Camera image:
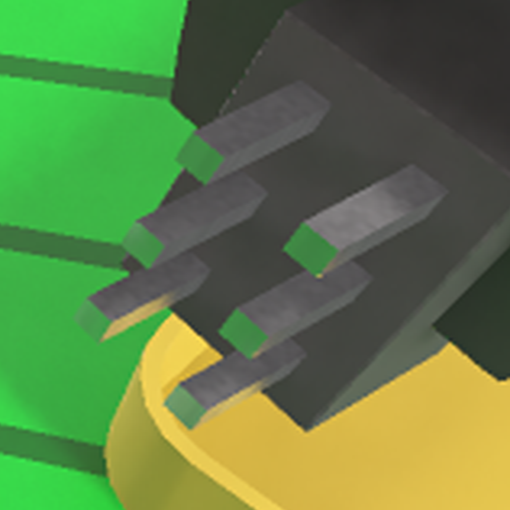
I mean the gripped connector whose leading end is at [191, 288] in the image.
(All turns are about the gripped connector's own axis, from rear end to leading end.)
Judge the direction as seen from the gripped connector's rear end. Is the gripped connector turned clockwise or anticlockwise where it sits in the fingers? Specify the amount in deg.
1.7° clockwise
